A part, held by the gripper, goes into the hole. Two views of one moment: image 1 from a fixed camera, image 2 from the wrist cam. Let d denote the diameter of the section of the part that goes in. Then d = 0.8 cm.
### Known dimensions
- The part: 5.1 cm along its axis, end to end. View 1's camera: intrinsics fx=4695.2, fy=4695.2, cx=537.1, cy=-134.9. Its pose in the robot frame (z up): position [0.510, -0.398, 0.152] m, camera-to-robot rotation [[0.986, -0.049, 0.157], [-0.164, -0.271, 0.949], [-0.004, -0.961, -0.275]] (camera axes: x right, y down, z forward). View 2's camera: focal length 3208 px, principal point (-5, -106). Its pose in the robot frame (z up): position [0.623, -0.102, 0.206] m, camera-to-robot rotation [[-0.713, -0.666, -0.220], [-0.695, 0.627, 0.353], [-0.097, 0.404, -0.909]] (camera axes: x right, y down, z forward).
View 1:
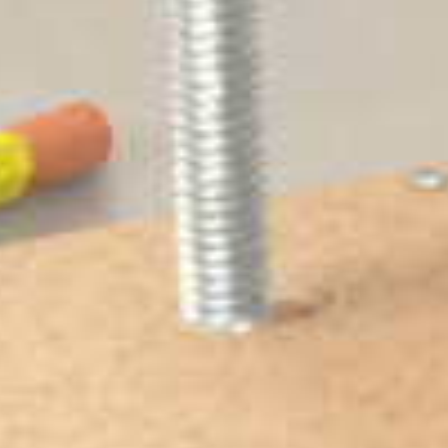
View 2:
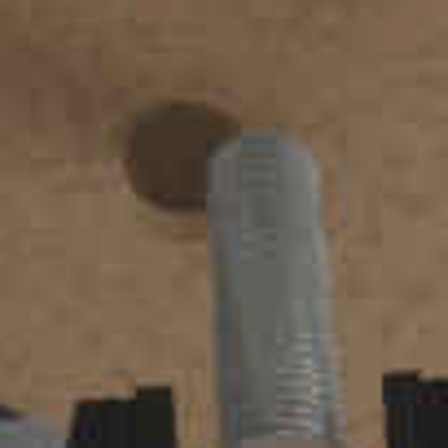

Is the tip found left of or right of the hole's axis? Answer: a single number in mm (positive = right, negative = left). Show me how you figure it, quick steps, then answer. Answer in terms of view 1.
Tip at (227, 316), hole at (268, 299)
Gap along the axis ≈ 0.4 mm
Pushed straight in, it lands at (227, 320)
Its miss has a component of 41.0 px left
Scale that way ≈ 11.58 px/mm
Offset = 41.0 / 11.58 = 3.5 mm
=> -3.5

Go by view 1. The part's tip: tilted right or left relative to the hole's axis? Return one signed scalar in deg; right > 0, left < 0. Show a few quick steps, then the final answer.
Tip at (227, 316)
20 mm back along its center line: (218, 100)
If it were straight, that would be at (222, 96)
The difference has a component of 4.0 px left
At about 11.83 px/mm, that's 4.0 / 11.83 = 0.3 mm
Its tail end leans asin(0.3 / 20) = 1° that way, so its tip points right
=> +1

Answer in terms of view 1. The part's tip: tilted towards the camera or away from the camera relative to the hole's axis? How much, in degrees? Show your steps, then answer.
Tip at (227, 316)
20 mm back along its center line: (218, 100)
If it were straight, that would be at (222, 96)
The difference has a component of 4.3 px towards the camera
At about 3.8 px/mm, that's 4.3 / 3.8 = 1.1 mm
Its tail end leans asin(1.1 / 20) = 3° that way, so its tip points away from the camera
=> 3° away

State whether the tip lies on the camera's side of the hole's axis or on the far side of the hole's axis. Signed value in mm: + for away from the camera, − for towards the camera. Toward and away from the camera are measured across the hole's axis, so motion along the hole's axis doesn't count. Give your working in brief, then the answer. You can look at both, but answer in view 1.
View 1: tip at (227, 316), hole at (268, 299)
View 2: tip at (261, 174), hole at (179, 172)
Let g be the gap along the axis, d the offset away from view 1's camera, and s the offset to the right in view 1
s ≈ -3.5 mm
In view 1 it looks -1.4 mm out along the axis: 0.93 g + 0.36 d = -1.4
In view 2 it looks 5.9 mm across the axis (right is positive): -0.73 d - 0.69 s = 5.9
Solving: g = 0.3 mm, d = -4.8 mm
=> -4.8

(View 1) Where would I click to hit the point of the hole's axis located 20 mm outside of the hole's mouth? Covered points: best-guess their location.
(263, 81)

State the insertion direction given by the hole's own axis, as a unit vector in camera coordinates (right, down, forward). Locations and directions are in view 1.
[0.00, 0.96, 0.27]

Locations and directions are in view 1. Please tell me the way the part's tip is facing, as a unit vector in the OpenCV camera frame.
[0.02, 0.94, 0.33]

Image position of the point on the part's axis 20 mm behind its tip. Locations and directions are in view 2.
(272, 316)

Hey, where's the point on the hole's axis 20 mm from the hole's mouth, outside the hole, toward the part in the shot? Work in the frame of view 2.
(165, 318)

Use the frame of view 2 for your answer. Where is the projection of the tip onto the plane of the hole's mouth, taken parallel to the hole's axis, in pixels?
(261, 172)
